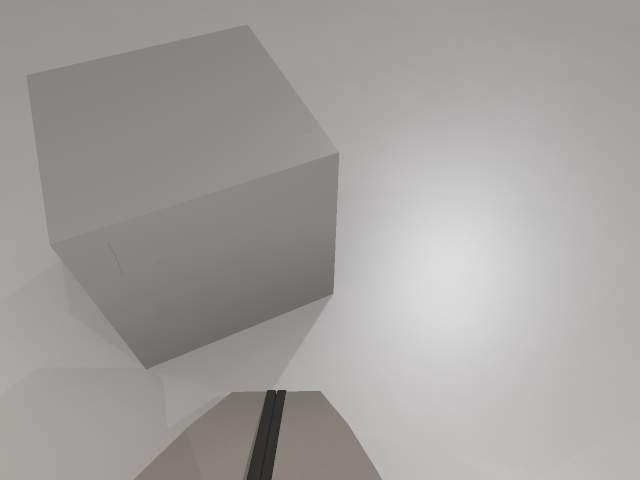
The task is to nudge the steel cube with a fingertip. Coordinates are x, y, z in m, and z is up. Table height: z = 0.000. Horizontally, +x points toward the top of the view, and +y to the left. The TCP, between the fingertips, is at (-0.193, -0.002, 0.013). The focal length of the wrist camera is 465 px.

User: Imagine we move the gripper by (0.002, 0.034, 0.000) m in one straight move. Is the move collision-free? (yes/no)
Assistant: yes

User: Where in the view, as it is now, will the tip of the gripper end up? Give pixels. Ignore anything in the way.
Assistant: (133, 392)

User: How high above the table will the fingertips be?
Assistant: 0.013 m

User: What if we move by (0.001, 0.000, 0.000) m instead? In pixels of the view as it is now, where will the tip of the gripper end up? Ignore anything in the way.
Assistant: (277, 395)
